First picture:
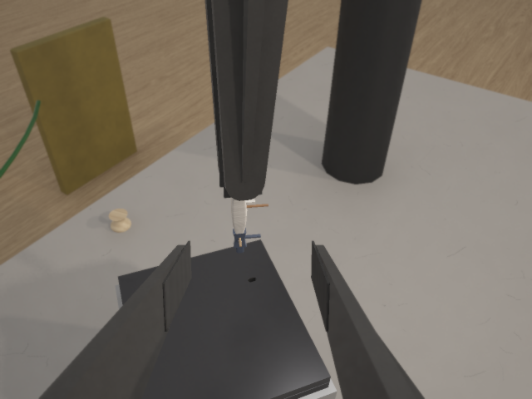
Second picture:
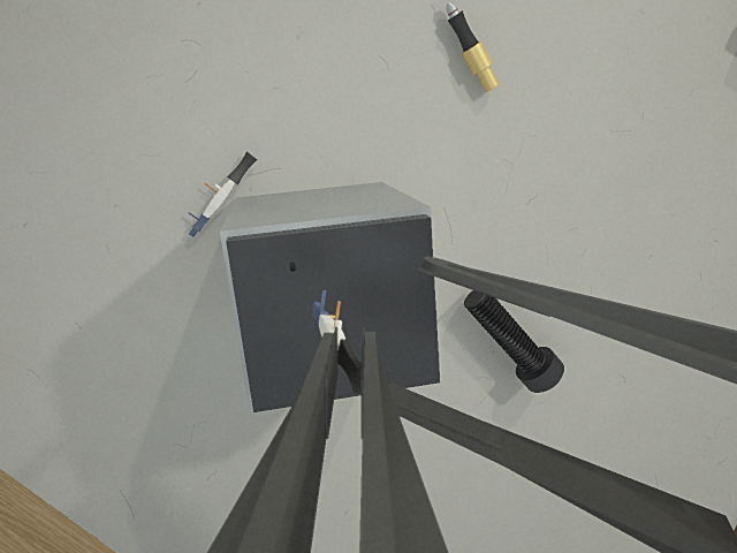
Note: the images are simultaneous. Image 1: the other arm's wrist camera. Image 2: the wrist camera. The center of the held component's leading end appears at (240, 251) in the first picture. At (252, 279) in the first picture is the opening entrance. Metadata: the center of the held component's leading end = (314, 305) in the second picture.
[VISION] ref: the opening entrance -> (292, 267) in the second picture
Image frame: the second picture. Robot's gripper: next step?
Swing the held component's rear end 7° to the left and 3° nearer to the camera, pivoting on its tip. Twist it 14° anticlockwise, as seen from its rear end. Shift the held component 6 mm to the left and 8 mm nearer to the camera. Then slide it straight in.
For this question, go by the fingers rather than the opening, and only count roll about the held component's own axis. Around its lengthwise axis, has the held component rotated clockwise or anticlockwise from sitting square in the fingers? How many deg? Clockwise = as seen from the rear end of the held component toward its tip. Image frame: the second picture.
Hard to tell from this view: probably between 23° clockwise and 10° anticlockwise. A closer look or another angle would help.
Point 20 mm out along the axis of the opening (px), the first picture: (252, 253)
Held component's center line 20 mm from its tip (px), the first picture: (239, 224)
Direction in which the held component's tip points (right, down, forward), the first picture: [-0.02, 0.66, 0.75]
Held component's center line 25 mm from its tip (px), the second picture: (329, 330)
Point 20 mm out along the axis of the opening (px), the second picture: (294, 279)
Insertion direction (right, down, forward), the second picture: [-0.17, -0.26, 0.95]
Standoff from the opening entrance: 31 mm
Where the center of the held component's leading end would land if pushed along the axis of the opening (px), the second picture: (309, 283)
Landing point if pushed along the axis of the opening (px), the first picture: (241, 293)
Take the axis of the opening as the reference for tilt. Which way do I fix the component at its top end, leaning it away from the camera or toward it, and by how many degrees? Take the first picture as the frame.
Away from the camera, 7°
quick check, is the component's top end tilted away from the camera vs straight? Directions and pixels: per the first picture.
no
